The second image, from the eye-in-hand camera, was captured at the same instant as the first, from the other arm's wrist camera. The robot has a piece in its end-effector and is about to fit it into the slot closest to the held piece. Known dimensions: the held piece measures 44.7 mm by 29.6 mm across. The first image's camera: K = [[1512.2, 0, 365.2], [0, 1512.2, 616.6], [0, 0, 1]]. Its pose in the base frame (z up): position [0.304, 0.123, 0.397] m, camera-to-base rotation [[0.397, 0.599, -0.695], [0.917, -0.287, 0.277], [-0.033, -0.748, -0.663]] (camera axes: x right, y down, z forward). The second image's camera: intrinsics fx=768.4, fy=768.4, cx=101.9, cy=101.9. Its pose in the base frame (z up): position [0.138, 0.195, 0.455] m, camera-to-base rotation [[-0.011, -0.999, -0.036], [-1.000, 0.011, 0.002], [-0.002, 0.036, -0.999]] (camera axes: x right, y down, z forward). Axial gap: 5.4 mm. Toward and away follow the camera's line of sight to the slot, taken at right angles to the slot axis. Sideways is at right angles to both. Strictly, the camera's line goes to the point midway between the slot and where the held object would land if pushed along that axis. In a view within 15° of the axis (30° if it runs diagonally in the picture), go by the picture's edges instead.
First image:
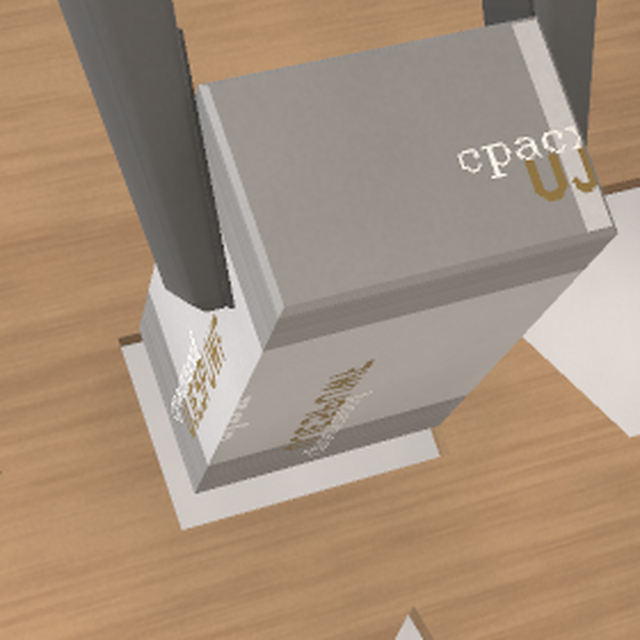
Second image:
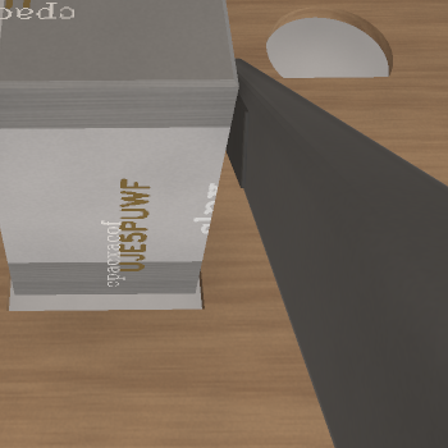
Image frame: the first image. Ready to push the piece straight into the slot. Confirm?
Yes. It's lined up and straight, so guide it straight in.
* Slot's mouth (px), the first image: (287,397)
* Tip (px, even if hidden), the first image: (290,379)
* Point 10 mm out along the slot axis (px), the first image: (298,378)
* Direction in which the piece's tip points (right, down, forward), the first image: [-0.23, 0.18, 0.96]
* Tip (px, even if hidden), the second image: (104,242)
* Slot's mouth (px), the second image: (104,247)
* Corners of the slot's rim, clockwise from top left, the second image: (15,192), (193,190), (204,309), (6,311)
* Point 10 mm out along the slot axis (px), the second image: (104,229)
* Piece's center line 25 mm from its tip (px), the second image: (104,191)
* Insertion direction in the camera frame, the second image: [0.01, 0.63, 0.78]
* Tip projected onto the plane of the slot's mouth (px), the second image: (104,252)
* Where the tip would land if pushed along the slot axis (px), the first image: (285,390)
